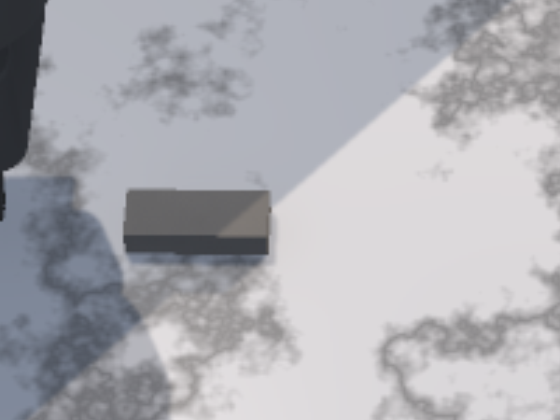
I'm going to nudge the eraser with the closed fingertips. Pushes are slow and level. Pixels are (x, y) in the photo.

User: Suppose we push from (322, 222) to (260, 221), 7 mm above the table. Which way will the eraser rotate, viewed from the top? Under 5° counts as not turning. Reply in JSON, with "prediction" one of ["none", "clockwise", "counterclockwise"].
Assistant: {"prediction": "none"}
